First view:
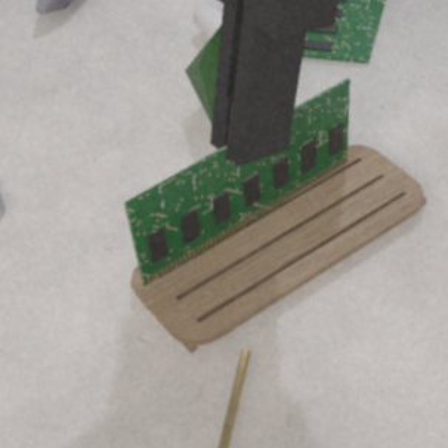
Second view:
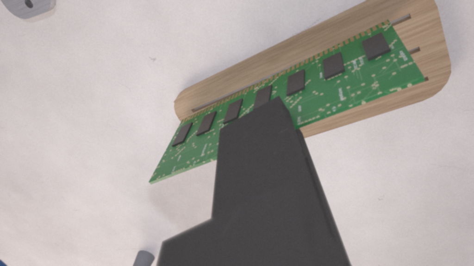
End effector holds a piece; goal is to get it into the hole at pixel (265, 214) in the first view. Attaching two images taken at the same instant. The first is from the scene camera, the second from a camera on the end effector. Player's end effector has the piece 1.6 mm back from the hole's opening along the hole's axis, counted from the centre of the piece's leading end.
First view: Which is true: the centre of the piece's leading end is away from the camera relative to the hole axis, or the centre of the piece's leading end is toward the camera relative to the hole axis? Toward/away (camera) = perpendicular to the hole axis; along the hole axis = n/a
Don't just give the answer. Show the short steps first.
The first view: leading end at [251, 219], hole at [265, 214]
The second view: leading end at [267, 79], hole at [282, 71]
Let g be the gap along the axis, d the offset away from the first view's camera, and s the offset to the right in the first view
s ≈ -5.6 mm
In the first view it looks -1.4 mm out along the axis: 0.7 g + 0.71 d + 0.01 s = -1.4
In the second view it looks 4.3 mm out along the axis: 0.43 g - 0.9 d - 0.08 s = 4.3
Solving: g = 1.6 mm, d = -3.5 mm
=> Toward
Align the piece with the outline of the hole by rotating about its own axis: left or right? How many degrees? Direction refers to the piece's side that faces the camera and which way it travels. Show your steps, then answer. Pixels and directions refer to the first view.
Across its leading end, its midline runs from [149, 281] to [341, 164]
Matched to the hole, that would run from [147, 278] to [344, 166]
So it's rolled about 2° right
=> Left, 2°
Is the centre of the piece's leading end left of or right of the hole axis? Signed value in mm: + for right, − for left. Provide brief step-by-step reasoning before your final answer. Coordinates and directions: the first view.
Leading end at [251, 219], hole at [265, 214]
Gap along the axis ≈ 1.6 mm
Pushed straight in, it lands at [251, 222]
Its miss has a component of 14.6 px left
Scale that way ≈ 2.58 px/mm
Offset = 14.6 / 2.58 = 5.7 mm
=> -5.7
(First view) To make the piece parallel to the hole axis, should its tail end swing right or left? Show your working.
Leading end at [251, 219]
20 mm back along its center line: [248, 182]
If it were straight, that would be at [246, 181]
The difference has a component of 1.6 px right
At about 2.72 px/mm, that's 1.6 / 2.72 = 0.6 mm
Its tail end leans asin(0.6 / 20) = 2° that way, so its leading end points left
=> Left
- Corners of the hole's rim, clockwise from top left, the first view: [160, 273], [355, 159], [359, 162], [163, 276]
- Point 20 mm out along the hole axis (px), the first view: [261, 177]
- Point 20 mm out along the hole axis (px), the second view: [277, 95]
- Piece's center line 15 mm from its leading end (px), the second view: [264, 98]
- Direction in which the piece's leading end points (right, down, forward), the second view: [0.18, -0.62, 0.77]
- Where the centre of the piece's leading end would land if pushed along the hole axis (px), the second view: [268, 78]
